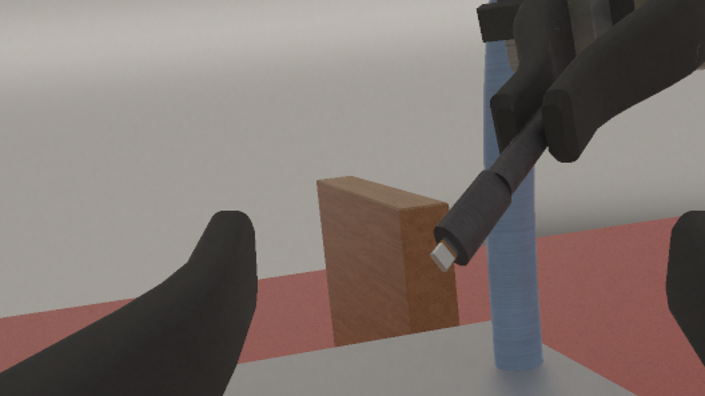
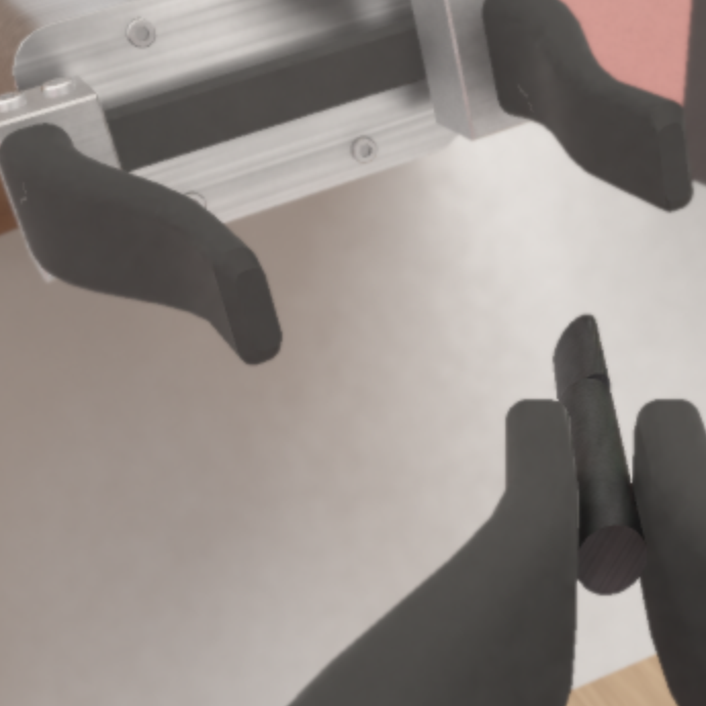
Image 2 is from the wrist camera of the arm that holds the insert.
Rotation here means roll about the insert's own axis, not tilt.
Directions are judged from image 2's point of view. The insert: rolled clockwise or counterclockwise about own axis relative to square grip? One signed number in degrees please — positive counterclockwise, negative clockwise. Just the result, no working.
-28
